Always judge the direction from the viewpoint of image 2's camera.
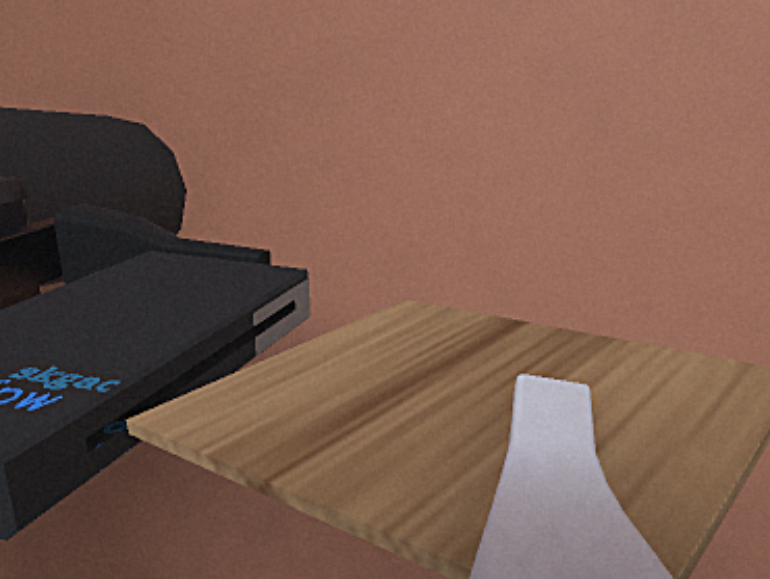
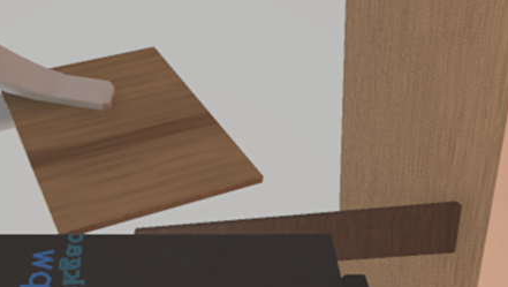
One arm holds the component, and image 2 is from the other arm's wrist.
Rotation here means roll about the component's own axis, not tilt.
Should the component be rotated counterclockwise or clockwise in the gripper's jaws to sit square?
Counterclockwise
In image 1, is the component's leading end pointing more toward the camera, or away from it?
Away
